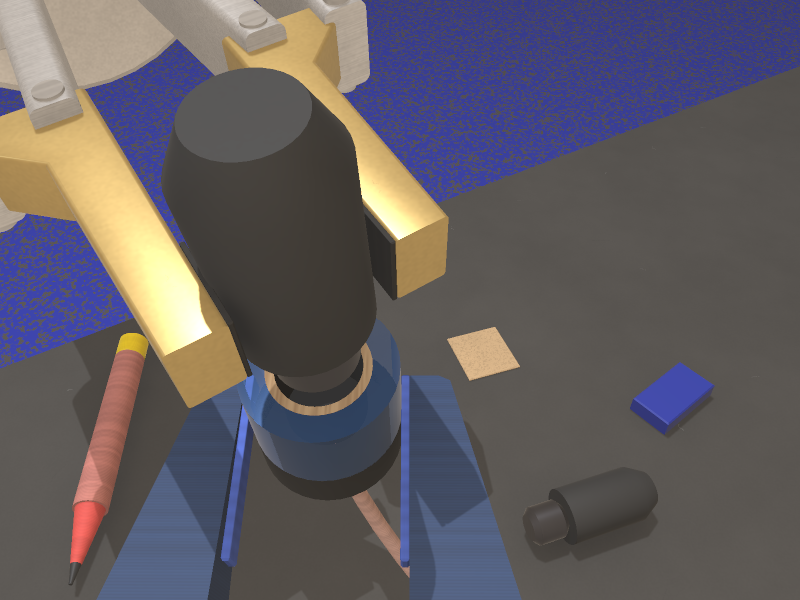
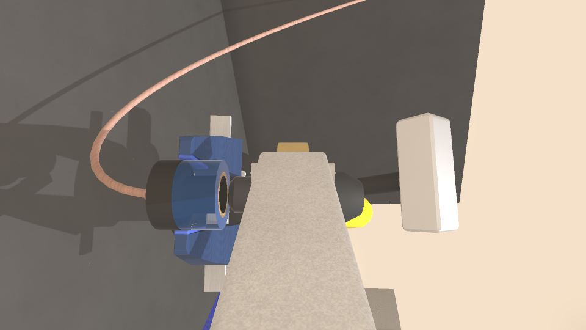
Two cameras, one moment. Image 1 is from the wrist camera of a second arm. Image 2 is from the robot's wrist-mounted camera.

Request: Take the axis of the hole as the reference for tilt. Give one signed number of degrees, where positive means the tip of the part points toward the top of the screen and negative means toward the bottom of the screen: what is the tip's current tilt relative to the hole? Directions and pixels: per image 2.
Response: 2
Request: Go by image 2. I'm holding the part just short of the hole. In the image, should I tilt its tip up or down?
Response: Down
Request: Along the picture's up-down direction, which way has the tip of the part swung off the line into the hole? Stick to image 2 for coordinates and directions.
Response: Upward
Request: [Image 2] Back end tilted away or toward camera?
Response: away
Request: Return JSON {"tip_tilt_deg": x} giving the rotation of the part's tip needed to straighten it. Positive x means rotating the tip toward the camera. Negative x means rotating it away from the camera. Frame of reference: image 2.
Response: {"tip_tilt_deg": -4}
